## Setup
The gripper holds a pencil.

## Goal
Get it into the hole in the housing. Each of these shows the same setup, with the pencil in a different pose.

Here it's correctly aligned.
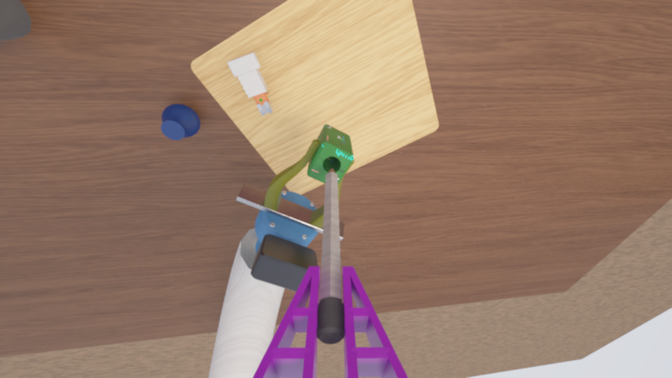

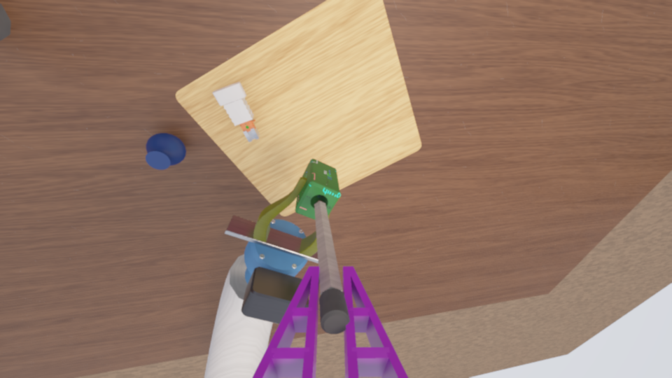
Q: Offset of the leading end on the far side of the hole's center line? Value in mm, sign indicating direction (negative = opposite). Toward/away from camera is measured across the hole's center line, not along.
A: -1.6
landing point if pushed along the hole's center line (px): (319, 200)
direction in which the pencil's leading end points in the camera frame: [-0.11, -0.27, 0.96]

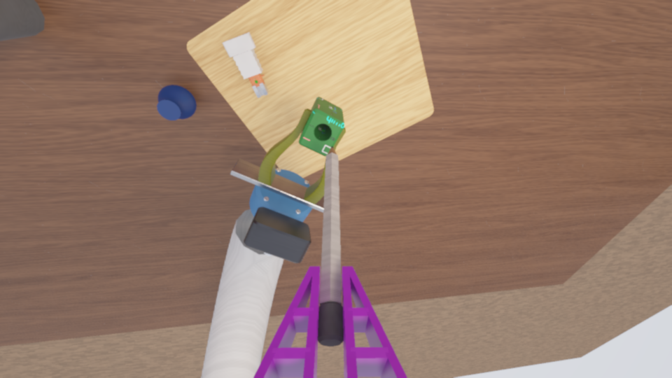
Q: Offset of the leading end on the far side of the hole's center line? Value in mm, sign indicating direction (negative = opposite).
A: +2.2
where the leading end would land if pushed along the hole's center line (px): (332, 135)
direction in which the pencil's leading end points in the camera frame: [-0.01, -0.67, 0.75]

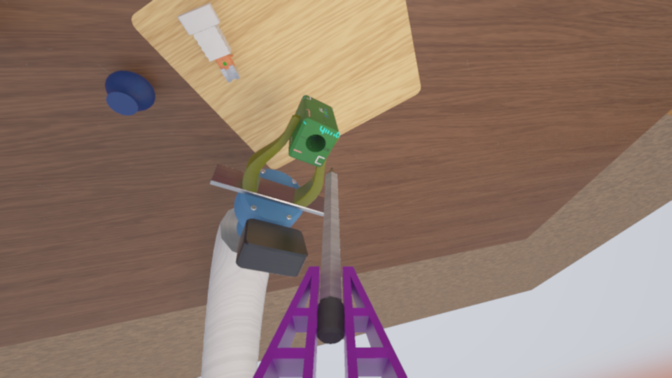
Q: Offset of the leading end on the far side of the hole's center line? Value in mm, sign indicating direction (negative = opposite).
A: +21.6
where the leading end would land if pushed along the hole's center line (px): (331, 167)
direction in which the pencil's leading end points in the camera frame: [-0.01, -0.52, 0.85]

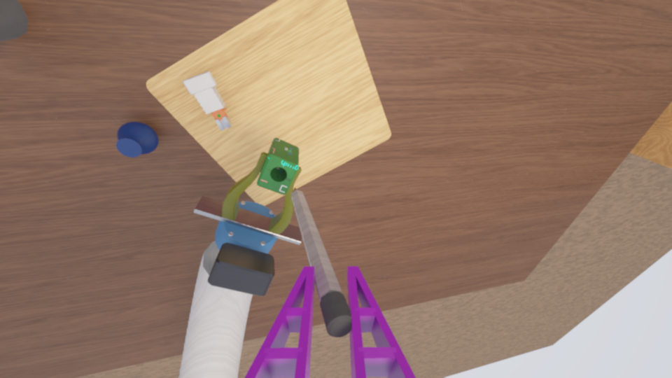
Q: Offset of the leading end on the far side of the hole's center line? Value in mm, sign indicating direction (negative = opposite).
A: -3.3
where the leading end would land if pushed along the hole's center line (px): (295, 173)
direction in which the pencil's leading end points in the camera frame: [-0.27, -0.37, 0.89]

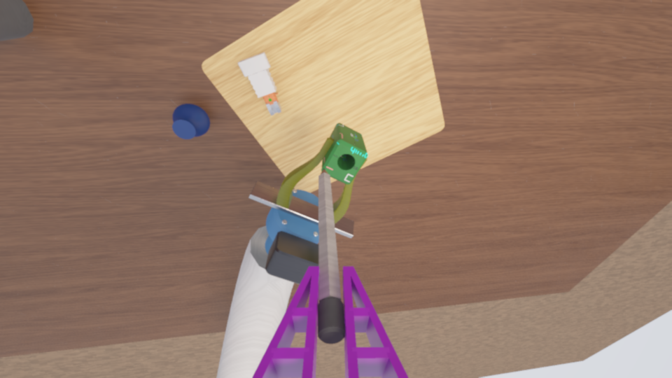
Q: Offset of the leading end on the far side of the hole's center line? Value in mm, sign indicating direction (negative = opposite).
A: +0.6
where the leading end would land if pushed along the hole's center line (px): (324, 163)
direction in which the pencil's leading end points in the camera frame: [-0.06, -0.51, 0.86]

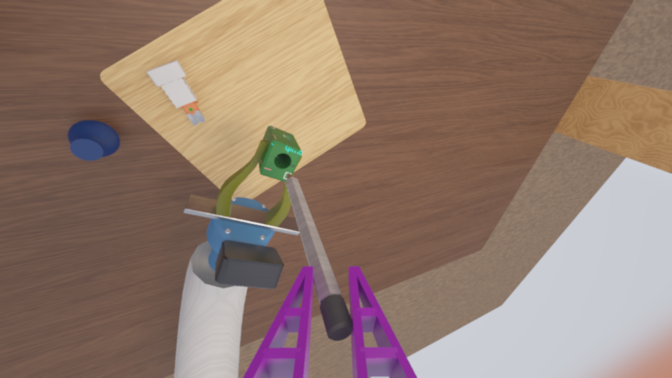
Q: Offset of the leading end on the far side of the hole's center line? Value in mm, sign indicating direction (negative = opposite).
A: -0.8
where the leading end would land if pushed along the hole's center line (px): (284, 159)
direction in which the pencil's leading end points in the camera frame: [-0.30, -0.48, 0.83]

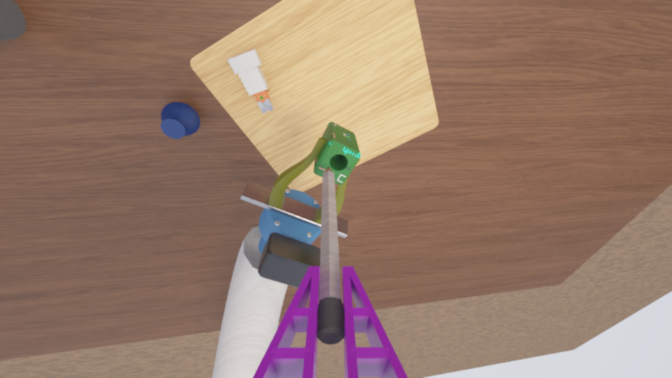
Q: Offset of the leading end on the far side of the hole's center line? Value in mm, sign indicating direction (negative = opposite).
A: 0.0
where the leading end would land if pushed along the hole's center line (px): (328, 163)
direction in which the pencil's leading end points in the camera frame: [-0.03, -0.53, 0.85]
